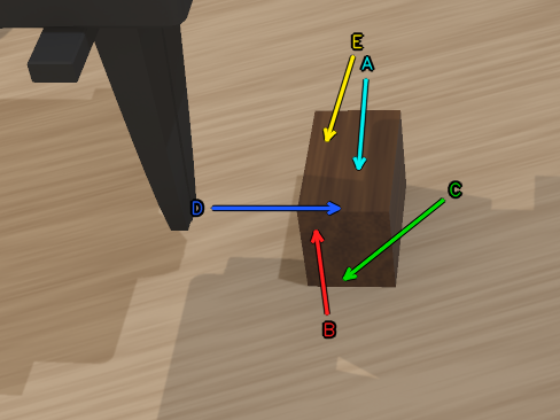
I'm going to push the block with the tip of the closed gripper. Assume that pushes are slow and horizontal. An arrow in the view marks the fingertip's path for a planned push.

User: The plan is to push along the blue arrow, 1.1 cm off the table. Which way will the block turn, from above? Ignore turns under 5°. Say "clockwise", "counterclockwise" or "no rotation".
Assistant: no rotation

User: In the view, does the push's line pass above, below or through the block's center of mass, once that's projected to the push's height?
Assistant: Through it

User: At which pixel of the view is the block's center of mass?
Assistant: [354, 197]

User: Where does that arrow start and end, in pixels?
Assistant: From [213, 208] to [338, 208]
